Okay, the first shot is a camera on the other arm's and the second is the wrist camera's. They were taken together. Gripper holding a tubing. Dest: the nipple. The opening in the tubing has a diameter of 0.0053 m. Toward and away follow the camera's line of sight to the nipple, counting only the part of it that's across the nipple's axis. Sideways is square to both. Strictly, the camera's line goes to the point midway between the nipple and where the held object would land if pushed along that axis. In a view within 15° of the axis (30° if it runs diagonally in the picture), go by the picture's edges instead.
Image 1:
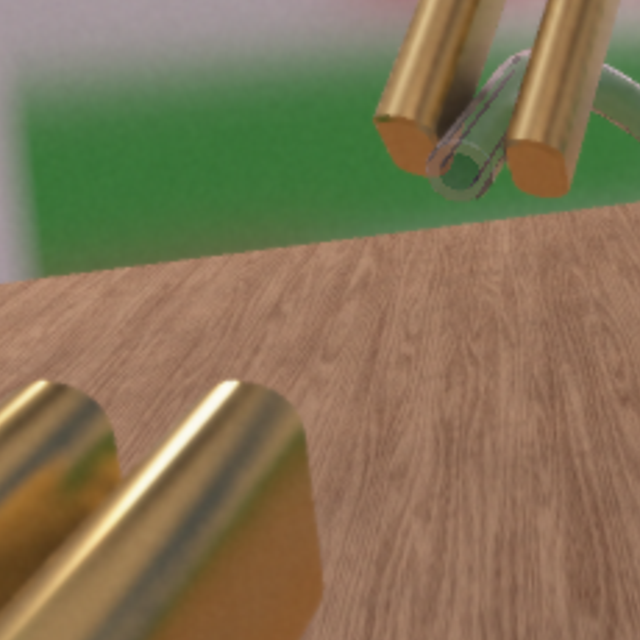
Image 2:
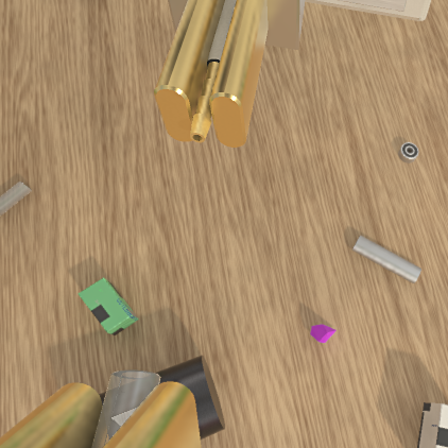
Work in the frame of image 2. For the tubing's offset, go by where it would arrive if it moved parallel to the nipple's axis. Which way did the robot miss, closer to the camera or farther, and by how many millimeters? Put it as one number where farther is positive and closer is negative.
+2 mm
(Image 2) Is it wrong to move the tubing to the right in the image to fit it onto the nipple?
Yes
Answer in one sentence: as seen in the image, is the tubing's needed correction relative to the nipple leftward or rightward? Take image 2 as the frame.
Its needed correction is leftward.
